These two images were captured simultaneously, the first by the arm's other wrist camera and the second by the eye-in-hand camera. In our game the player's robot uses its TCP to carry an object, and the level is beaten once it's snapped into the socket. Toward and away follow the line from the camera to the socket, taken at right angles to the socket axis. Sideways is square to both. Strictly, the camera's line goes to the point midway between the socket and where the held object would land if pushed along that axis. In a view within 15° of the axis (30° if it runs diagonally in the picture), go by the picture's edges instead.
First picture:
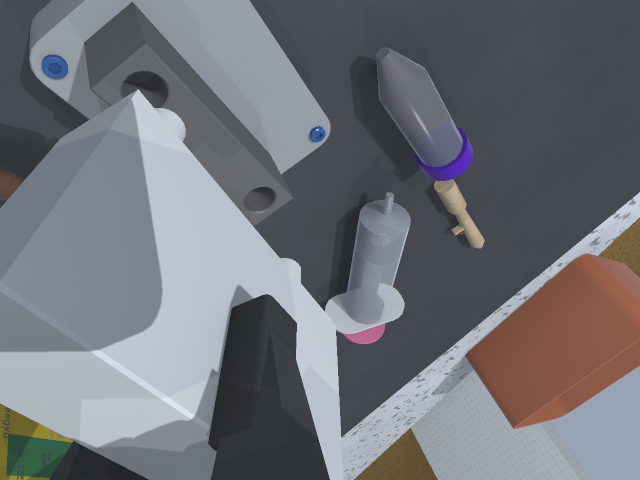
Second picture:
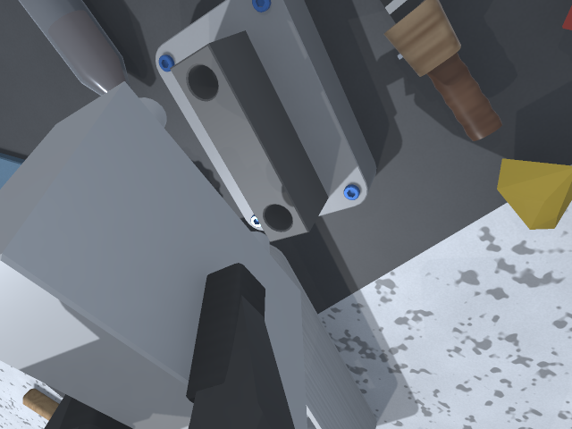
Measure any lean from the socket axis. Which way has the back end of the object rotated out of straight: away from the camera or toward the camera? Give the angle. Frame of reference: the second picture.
Toward the camera, 10°

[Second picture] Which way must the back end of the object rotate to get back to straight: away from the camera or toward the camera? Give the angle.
Away from the camera, 10°

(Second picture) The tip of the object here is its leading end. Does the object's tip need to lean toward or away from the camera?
It needs to lean toward the camera.

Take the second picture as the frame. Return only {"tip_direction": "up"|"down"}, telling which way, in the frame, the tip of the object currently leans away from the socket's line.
{"tip_direction": "up"}

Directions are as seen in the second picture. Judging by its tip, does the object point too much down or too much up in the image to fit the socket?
up

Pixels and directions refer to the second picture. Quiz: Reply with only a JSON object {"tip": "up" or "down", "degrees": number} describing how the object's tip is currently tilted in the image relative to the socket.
{"tip": "up", "degrees": 21}
